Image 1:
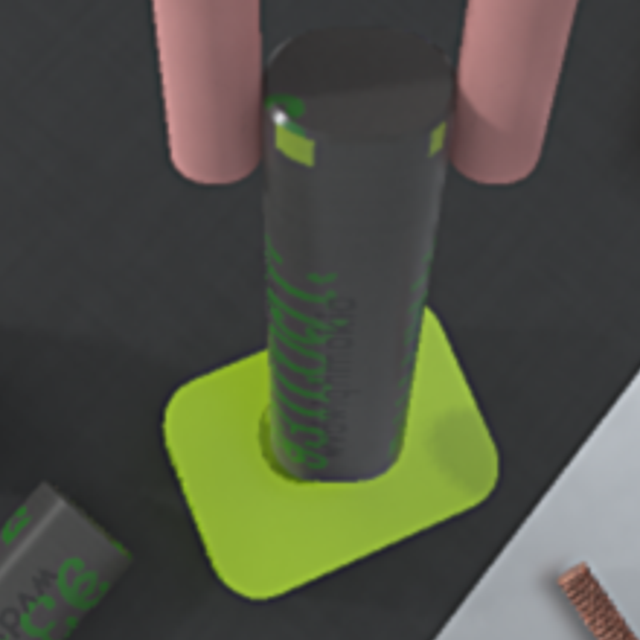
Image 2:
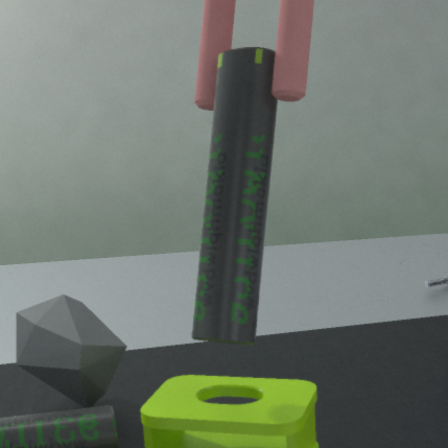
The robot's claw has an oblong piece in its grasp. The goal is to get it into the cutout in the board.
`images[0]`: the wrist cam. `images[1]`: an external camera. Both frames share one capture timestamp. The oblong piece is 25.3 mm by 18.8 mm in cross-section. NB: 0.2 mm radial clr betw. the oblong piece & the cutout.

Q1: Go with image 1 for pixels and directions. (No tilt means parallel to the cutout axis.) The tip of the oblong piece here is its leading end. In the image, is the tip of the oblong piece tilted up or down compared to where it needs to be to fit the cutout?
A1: down

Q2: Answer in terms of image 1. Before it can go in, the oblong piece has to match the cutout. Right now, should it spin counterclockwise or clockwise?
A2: counterclockwise

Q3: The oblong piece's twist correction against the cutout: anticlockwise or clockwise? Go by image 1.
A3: The twist correction is anticlockwise.

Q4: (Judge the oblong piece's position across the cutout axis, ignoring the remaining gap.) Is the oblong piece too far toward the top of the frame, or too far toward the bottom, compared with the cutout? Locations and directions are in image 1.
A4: Too far toward the bottom

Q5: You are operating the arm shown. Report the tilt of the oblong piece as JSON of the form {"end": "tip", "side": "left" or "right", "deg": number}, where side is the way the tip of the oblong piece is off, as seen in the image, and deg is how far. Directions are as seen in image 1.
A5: {"end": "tip", "side": "right", "deg": 5}

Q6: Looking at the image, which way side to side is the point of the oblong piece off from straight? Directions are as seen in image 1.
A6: Right
